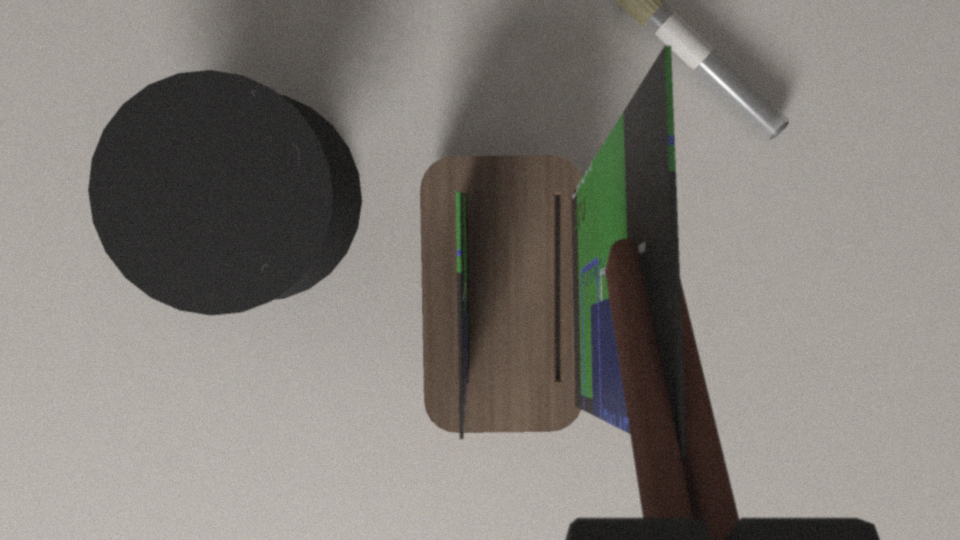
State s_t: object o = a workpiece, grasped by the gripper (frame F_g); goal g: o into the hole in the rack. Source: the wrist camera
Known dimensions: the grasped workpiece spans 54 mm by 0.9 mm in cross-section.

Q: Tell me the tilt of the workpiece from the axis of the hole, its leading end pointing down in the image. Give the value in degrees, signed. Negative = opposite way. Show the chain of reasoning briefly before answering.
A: Leading end at (574, 298)
50 mm back along its center line: (616, 276)
If it were straight, that would be at (614, 334)
The difference has a component of 57.2 px up in the image
At about 5.47 px/mm, that's 57.2 / 5.47 = 10.5 mm
Its back end leans asin(10.5 / 50) = 12° that way, so its leading end points down in the image
Answer: 12

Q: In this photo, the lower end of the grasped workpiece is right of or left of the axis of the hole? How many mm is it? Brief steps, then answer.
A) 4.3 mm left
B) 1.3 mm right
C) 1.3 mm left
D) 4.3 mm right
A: Leading end at (574, 298), hole at (558, 288)
Gap along the axis ≈ 24.5 mm
Pushed straight in, it lands at (562, 287)
Its miss has a component of 4.6 px right
Scale that way ≈ 3.43 px/mm
Offset = 4.6 / 3.43 = 1.3 mm
Answer: B

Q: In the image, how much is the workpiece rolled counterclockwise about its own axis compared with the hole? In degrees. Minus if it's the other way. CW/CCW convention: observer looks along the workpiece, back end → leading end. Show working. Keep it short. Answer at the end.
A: Across its leading end, its midline runs from (572, 200) to (576, 400)
Matched to the hole, that would run from (571, 200) to (577, 400)
So it's rolled about 1° clockwise
Answer: -1
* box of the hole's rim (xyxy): [555, 197, 560, 377]
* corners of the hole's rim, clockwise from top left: (555, 197), (560, 197), (560, 377), (556, 377)
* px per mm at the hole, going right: 3.4
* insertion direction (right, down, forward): [0.00, -0.09, 1.00]
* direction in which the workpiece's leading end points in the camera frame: [-0.01, 0.12, 0.99]
